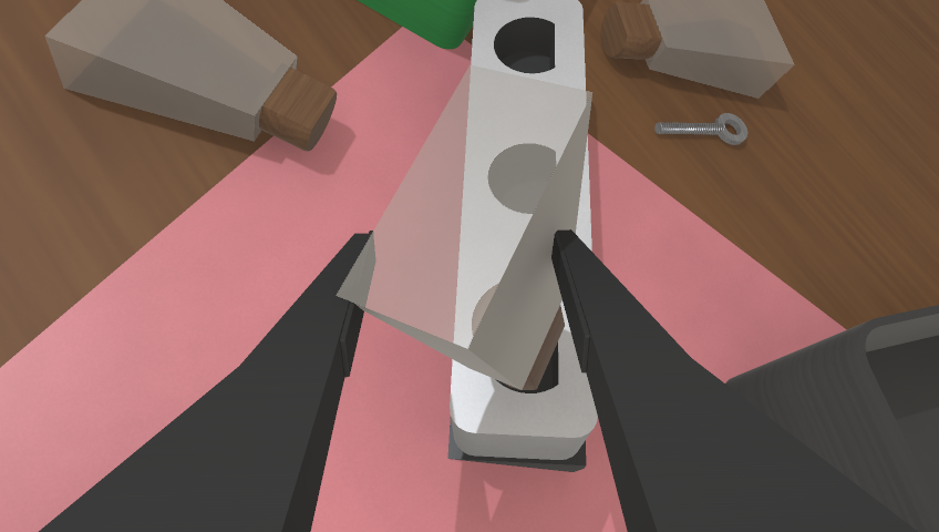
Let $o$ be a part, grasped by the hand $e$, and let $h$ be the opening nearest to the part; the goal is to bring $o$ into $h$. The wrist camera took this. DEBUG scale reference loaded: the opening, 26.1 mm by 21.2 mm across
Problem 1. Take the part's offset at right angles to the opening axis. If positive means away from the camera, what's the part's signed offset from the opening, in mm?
-2 mm
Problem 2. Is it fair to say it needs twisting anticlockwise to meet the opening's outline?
Yes
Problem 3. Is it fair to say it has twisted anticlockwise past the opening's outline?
No
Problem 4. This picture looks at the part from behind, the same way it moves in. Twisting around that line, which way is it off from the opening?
Clockwise.
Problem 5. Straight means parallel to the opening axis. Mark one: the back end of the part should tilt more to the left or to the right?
right
